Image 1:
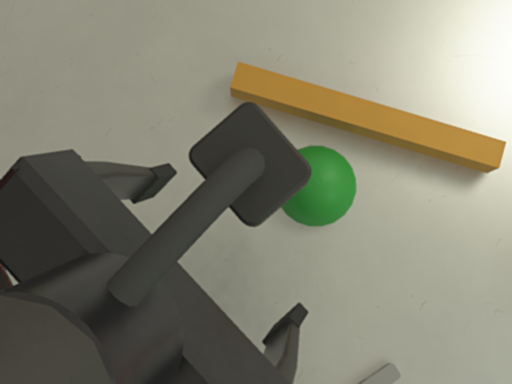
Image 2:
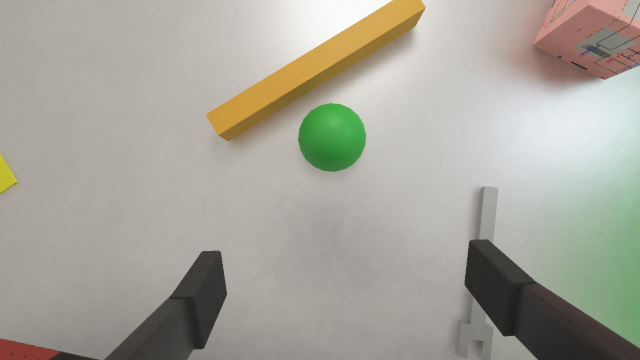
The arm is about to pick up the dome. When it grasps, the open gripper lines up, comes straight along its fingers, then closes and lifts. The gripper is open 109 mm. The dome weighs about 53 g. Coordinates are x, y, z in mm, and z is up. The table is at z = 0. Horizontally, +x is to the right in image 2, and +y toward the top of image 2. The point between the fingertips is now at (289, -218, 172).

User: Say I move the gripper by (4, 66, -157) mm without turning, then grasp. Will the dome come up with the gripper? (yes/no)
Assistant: no

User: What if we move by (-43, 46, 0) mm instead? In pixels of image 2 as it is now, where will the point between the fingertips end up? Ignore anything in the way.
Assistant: (251, 166)

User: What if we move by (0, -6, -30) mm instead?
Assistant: (340, 266)
